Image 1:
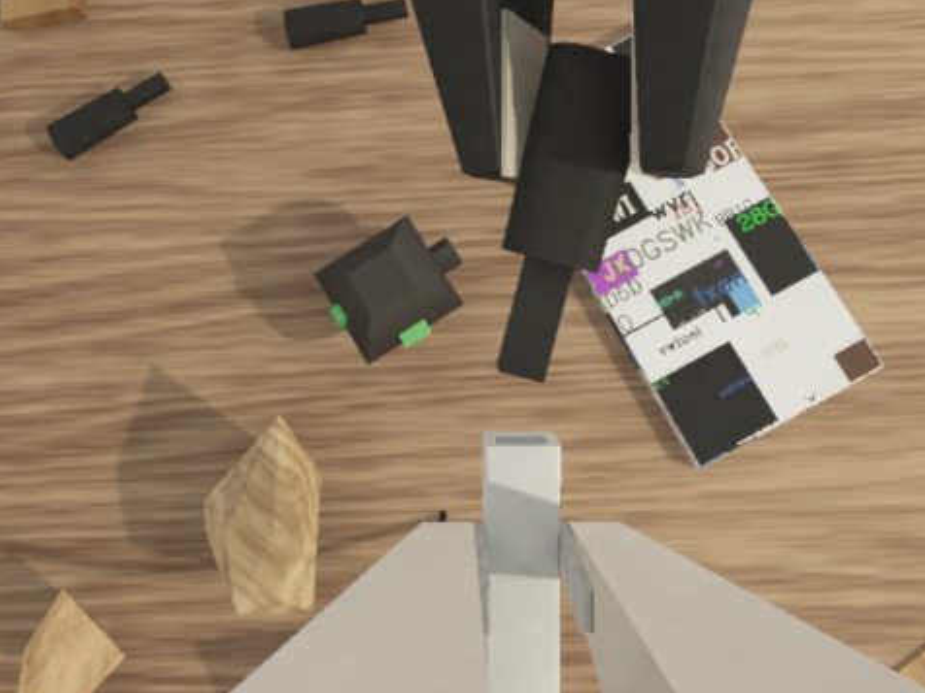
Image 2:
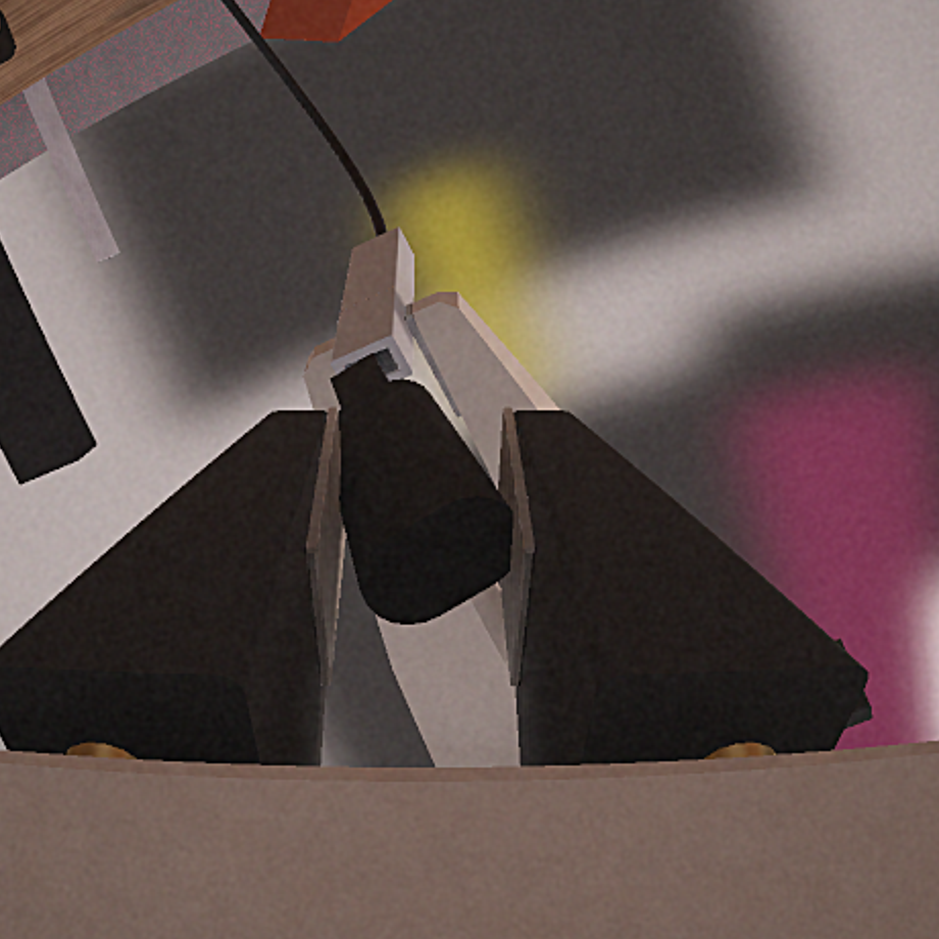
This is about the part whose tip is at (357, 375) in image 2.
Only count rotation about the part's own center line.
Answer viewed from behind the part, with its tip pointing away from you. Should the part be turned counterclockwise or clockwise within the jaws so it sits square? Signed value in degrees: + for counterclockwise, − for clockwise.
-28
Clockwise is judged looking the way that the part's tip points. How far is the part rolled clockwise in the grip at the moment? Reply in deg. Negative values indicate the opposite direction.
-28
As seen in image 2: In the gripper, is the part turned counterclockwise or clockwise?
counterclockwise
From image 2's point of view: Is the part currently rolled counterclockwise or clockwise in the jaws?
counterclockwise
